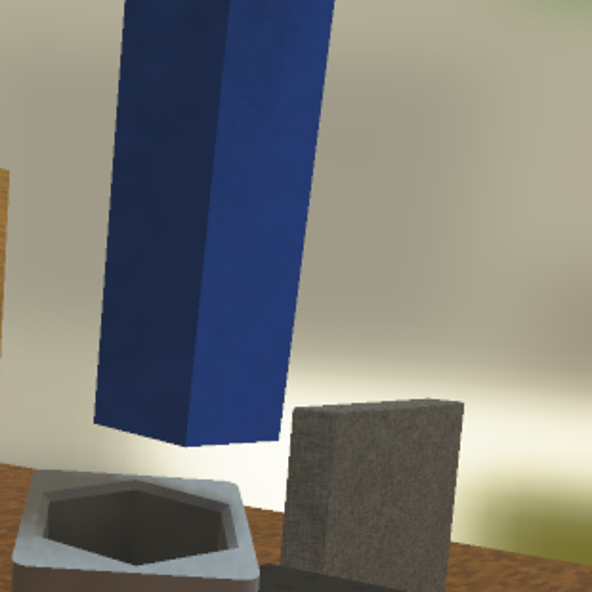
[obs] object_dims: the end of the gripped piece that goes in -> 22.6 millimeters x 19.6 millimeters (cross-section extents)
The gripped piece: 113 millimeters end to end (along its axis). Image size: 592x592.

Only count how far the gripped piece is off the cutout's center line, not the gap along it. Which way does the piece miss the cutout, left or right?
right
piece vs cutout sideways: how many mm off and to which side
4.7 mm, right
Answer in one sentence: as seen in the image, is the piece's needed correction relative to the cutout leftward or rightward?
Its needed correction is leftward.
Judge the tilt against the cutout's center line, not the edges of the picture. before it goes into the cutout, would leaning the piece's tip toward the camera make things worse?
yes
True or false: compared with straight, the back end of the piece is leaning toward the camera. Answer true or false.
false
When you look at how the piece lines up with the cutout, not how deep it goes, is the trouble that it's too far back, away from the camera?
Yes
